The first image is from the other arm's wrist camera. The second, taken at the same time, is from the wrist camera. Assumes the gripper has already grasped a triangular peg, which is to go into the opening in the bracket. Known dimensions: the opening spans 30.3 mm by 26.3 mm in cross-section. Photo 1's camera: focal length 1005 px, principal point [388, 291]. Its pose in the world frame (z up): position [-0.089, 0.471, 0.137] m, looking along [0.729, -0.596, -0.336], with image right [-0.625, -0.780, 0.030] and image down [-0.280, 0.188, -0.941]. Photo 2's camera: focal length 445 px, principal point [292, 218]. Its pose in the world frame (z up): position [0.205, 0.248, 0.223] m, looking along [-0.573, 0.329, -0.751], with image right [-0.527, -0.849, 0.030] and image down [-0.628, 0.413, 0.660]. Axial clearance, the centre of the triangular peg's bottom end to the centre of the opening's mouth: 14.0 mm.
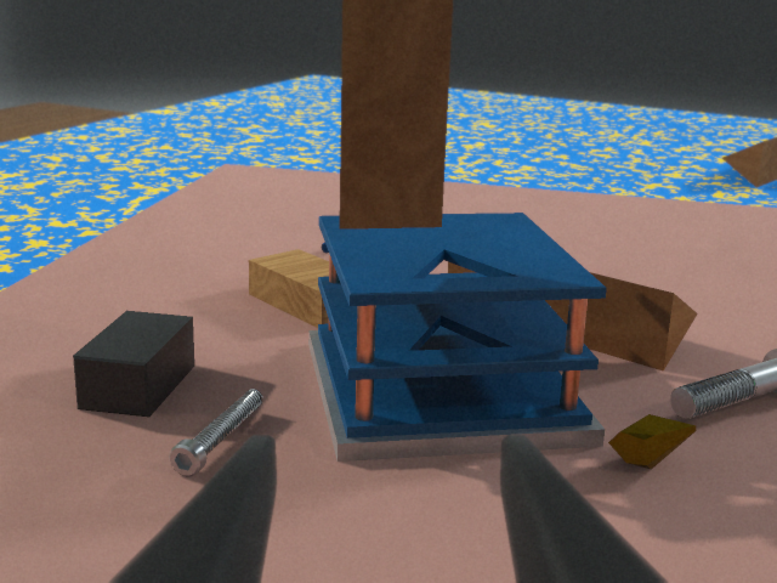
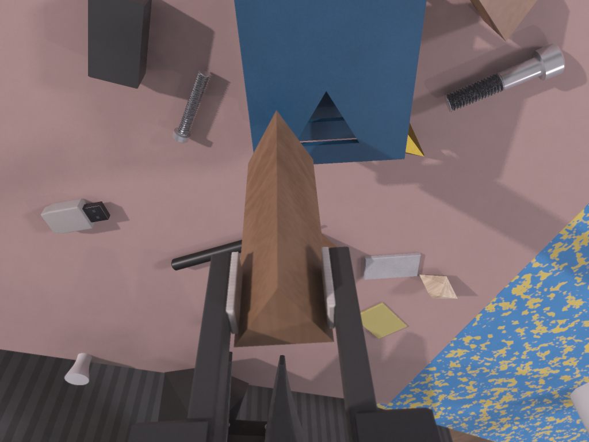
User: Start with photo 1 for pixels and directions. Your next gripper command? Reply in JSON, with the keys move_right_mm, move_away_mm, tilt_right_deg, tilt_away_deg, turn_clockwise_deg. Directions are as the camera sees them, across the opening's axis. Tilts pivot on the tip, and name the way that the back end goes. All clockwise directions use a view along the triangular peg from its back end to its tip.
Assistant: {"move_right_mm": 20.7, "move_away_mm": 3.3, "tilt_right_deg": 0, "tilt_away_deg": 0, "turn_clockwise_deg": 0}
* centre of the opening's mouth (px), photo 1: [457, 267]
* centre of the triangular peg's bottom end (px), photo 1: [386, 220]
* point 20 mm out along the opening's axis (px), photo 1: [461, 199]
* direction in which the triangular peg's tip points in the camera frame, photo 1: [-0.03, 0.94, 0.34]
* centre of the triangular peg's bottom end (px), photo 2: [279, 145]
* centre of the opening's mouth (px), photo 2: [326, 127]
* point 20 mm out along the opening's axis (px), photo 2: [330, 152]
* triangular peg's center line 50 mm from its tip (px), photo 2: [280, 225]
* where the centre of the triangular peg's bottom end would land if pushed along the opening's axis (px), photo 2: [279, 128]
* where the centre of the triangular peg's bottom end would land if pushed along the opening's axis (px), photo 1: [384, 268]
